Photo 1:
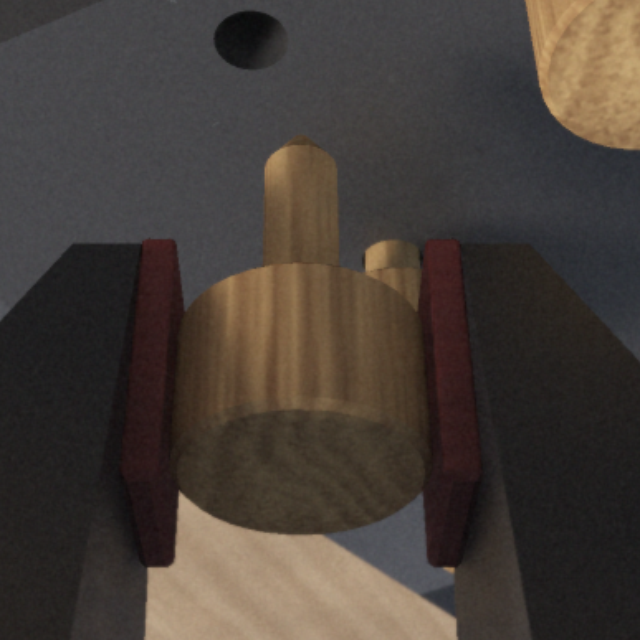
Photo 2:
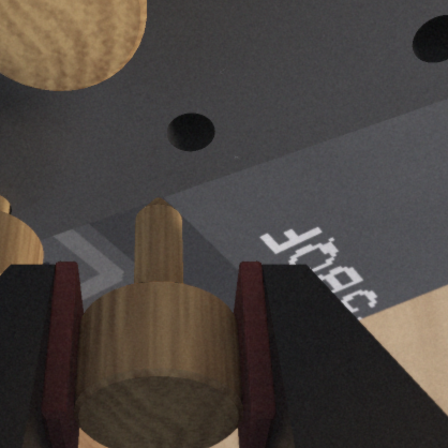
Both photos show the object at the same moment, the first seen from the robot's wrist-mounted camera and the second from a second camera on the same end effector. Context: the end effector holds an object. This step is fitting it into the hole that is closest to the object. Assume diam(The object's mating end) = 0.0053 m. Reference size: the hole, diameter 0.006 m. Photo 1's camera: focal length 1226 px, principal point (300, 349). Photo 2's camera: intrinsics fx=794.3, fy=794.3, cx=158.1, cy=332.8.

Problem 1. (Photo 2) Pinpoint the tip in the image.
(158, 201)

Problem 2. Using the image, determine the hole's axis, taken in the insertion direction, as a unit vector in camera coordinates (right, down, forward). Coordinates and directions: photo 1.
[0.00, -0.81, 0.59]

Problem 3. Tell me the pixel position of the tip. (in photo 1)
(300, 140)

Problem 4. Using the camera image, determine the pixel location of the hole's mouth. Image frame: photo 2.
(190, 132)

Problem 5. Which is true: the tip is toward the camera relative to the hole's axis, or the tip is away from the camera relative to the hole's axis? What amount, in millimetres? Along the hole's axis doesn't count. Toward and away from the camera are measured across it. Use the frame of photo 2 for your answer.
away, 0.2 mm

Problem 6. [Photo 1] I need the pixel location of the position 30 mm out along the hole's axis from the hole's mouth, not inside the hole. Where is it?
(240, 341)

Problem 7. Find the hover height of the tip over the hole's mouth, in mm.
11.6 mm

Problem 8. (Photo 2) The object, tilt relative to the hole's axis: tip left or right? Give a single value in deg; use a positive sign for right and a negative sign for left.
0

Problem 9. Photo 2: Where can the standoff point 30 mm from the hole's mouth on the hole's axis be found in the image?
(197, 327)

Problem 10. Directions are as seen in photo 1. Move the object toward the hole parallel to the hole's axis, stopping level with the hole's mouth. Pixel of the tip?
(300, 37)

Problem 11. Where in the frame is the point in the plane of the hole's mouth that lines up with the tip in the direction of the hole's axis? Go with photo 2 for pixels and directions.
(158, 134)

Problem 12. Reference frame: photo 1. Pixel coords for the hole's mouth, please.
(251, 41)

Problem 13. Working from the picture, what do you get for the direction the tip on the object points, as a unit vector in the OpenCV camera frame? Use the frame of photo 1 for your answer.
[0.00, -0.81, 0.59]

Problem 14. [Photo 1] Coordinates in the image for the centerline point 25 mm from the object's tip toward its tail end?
(300, 423)

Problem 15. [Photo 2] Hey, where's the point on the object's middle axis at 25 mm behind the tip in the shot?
(158, 384)
